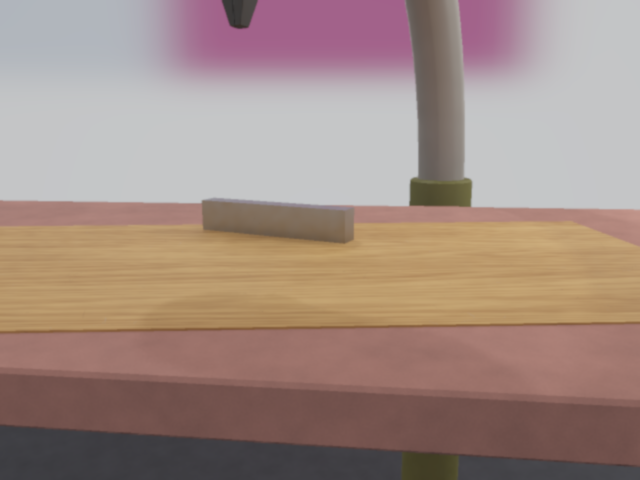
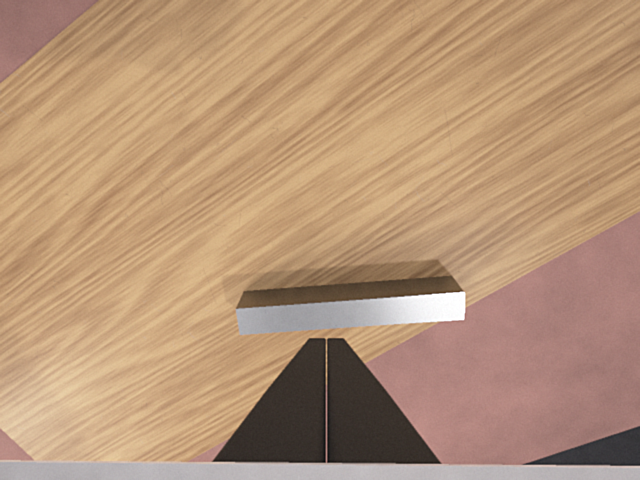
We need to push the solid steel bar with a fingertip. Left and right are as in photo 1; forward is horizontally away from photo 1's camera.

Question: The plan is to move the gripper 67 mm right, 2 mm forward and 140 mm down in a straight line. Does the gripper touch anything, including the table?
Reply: No.
